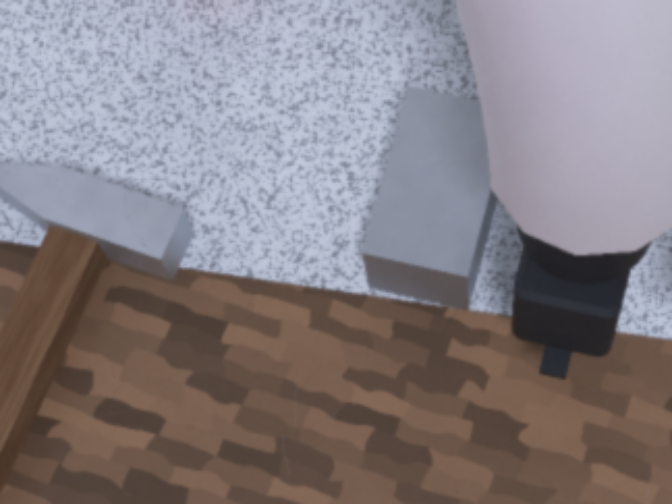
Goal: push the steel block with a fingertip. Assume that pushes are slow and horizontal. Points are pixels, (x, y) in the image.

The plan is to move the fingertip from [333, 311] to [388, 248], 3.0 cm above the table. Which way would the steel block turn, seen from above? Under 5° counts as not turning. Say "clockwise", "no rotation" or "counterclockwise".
no rotation
